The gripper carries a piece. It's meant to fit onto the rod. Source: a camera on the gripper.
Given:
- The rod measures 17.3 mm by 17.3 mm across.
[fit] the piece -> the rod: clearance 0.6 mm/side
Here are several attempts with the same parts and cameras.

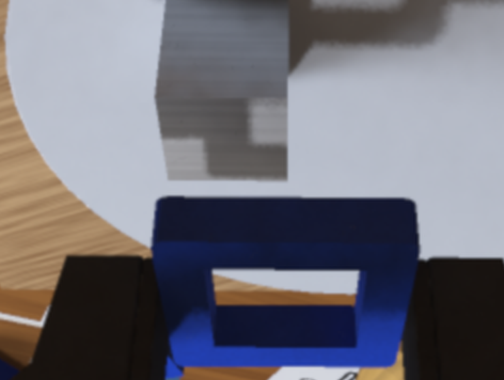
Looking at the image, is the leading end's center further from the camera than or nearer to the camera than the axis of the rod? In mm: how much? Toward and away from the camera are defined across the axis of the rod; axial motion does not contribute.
Nearer, 1 mm
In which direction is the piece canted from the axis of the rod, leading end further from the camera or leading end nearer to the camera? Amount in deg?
0 degrees
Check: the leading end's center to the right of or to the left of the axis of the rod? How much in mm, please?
Right, 8 mm
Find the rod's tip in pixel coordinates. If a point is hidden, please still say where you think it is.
(224, 141)
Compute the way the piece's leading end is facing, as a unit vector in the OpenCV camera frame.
[-0.01, -0.83, 0.55]

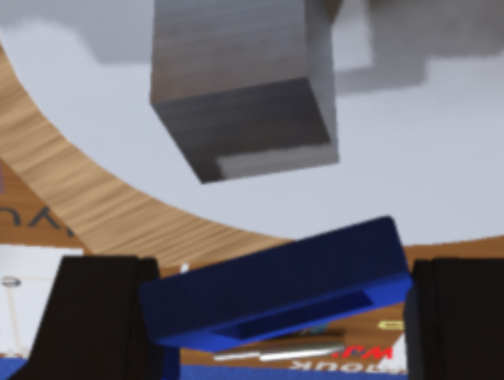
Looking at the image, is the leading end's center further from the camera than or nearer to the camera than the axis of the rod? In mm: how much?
Further, 16 mm
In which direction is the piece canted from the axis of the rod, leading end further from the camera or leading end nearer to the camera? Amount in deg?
Nearer, 16 degrees
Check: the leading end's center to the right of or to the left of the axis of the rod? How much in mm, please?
Right, 4 mm
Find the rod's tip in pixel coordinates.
(249, 135)
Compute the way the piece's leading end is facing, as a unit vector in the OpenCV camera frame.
[-0.24, -0.95, 0.18]

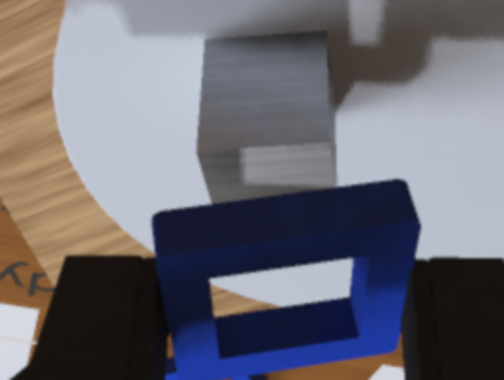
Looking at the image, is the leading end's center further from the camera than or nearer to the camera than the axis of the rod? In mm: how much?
Nearer, 3 mm
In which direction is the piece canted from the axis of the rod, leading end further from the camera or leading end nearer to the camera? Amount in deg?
Further, 2 degrees
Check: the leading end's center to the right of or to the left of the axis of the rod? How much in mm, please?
Right, 1 mm
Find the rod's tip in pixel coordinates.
(270, 188)
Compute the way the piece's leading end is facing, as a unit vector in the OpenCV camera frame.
[-0.19, -0.80, 0.56]

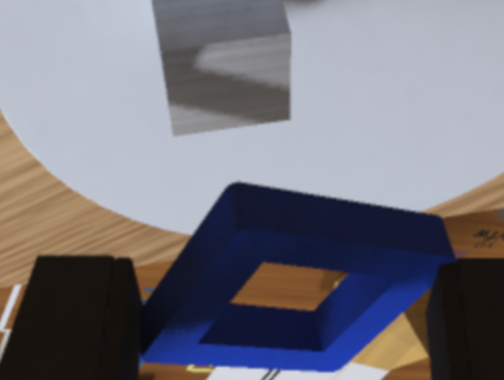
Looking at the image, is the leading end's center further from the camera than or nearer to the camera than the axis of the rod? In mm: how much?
Further, 3 mm
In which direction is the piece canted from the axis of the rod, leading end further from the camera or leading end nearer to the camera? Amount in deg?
0 degrees
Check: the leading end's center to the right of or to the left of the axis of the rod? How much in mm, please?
Right, 2 mm
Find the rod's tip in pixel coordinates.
(229, 87)
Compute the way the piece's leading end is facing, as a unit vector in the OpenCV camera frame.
[-0.20, -0.83, 0.52]

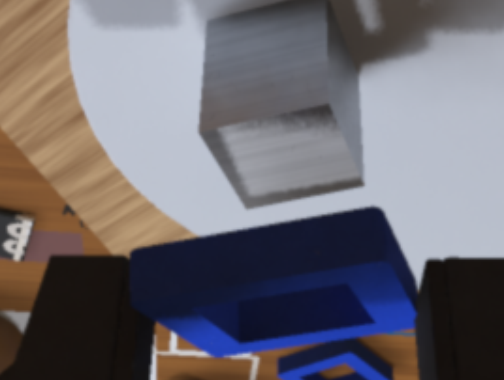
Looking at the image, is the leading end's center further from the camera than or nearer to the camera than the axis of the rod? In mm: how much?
Further, 2 mm
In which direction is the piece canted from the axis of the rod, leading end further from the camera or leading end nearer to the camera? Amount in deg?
Nearer, 14 degrees
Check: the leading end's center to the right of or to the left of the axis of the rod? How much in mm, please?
0 mm
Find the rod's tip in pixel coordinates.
(284, 160)
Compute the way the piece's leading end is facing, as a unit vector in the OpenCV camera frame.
[-0.09, -0.94, 0.34]

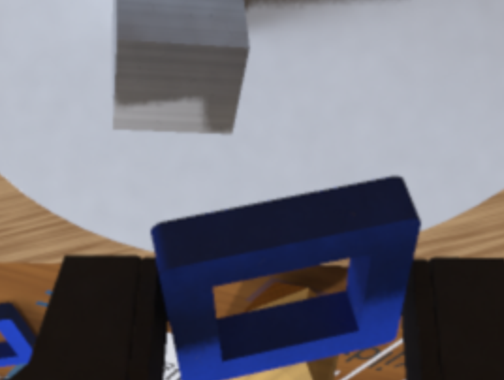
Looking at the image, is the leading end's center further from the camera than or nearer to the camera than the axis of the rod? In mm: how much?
Further, 3 mm
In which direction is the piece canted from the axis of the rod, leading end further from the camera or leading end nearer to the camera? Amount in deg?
0 degrees
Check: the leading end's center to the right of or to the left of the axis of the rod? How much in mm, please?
Right, 11 mm
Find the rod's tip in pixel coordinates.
(178, 90)
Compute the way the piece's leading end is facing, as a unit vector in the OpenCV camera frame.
[-0.26, -0.81, 0.52]

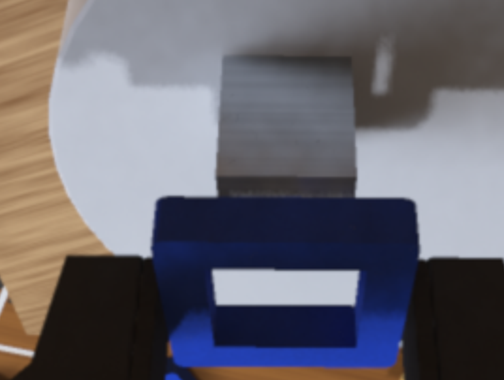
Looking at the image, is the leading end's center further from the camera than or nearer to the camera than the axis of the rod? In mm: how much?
0 mm
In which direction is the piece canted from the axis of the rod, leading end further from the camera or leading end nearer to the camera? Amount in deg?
0 degrees
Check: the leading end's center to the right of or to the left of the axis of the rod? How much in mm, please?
0 mm
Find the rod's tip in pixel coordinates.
(286, 218)
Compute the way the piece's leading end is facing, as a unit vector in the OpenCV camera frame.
[-0.01, -0.83, 0.55]

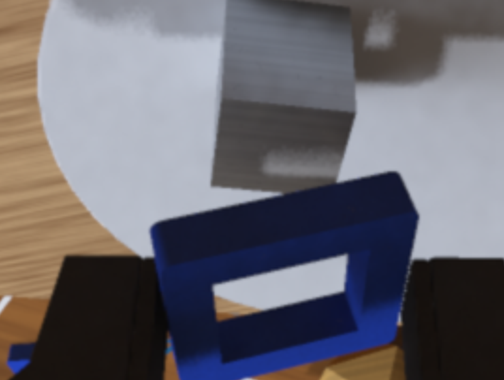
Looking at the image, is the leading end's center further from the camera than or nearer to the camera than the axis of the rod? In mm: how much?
Further, 3 mm
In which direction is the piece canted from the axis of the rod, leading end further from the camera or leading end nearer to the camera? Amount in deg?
Nearer, 1 degree
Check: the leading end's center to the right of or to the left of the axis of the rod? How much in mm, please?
0 mm
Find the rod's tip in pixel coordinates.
(280, 151)
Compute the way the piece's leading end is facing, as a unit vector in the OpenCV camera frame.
[-0.28, -0.79, 0.54]
